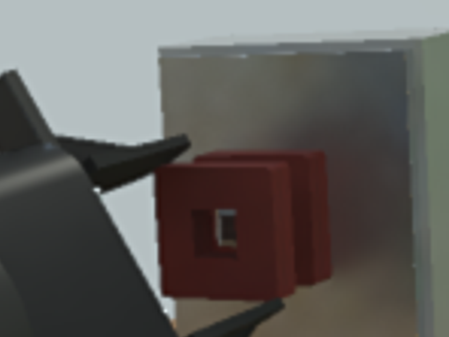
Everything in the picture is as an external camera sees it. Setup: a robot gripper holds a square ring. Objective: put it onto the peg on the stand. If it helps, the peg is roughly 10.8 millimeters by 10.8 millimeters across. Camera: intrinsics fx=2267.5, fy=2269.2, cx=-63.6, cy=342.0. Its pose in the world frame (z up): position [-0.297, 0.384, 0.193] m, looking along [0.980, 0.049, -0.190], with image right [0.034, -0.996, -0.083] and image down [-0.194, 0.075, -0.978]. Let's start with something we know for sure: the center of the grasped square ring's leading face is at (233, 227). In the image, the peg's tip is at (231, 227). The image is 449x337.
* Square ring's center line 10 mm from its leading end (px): (214, 233)
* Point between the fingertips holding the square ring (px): (221, 232)
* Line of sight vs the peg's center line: 31°
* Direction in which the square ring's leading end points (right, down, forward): [0.59, -0.20, 0.78]
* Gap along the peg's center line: 0 mm
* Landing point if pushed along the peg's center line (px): (233, 227)
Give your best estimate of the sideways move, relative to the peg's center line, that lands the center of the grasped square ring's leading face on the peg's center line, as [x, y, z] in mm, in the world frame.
[0.5, 0.7, -0.1]
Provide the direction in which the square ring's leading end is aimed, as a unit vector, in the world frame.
[0.83, -0.56, 0.00]
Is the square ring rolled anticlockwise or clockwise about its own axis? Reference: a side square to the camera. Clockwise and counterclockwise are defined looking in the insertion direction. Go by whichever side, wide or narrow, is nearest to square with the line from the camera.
Clockwise
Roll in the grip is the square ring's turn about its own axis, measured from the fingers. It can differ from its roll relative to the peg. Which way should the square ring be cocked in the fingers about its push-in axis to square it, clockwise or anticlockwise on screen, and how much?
anticlockwise, 31°
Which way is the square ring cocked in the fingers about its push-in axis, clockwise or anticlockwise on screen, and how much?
clockwise, 31°
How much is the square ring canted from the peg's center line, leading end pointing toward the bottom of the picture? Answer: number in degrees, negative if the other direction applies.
0
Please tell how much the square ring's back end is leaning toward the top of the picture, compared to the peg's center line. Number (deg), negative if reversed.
0
